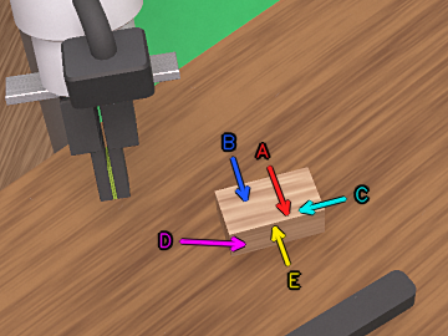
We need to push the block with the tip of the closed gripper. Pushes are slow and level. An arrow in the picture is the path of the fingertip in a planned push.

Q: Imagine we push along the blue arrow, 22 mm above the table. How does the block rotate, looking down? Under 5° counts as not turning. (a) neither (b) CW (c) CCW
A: c
